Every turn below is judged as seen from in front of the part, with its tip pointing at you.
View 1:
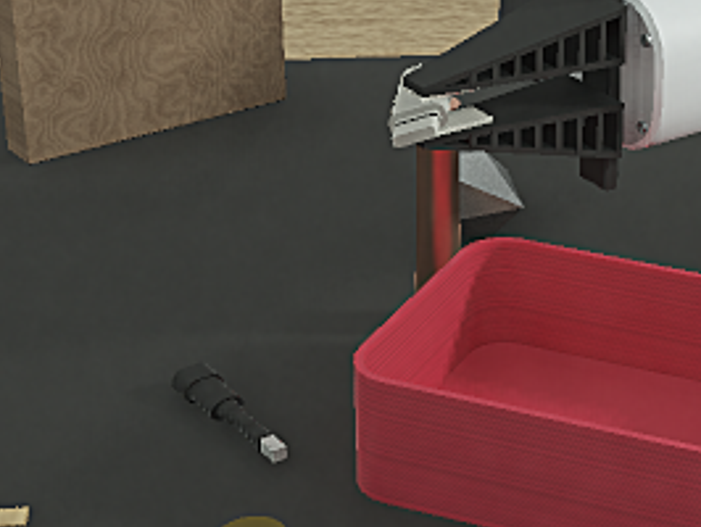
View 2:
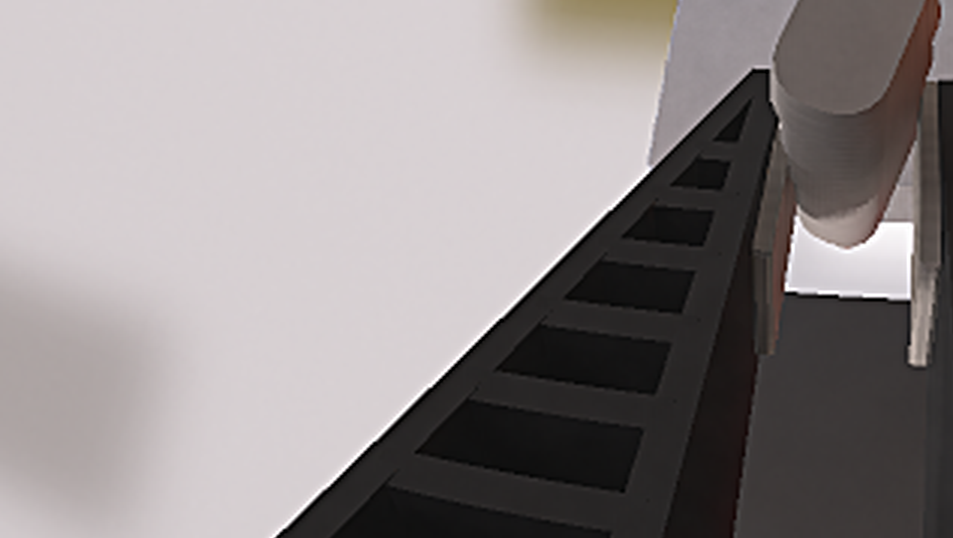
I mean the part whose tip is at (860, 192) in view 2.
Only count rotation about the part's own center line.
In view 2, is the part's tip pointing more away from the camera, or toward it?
away

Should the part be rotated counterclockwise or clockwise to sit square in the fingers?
clockwise

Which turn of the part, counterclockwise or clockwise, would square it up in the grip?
clockwise
